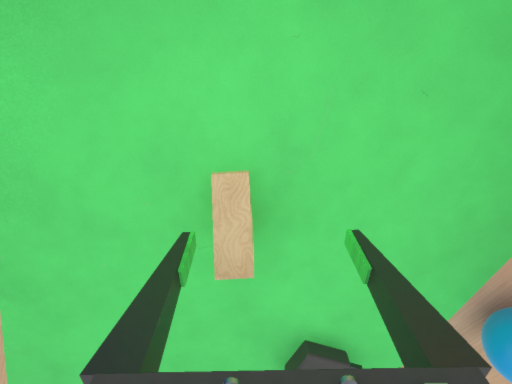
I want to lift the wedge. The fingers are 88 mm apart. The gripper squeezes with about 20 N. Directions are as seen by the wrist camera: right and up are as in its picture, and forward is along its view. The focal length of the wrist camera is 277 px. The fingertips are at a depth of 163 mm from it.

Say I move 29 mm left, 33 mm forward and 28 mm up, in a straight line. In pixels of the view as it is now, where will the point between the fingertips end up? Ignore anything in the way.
(227, 189)

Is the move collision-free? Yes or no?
No
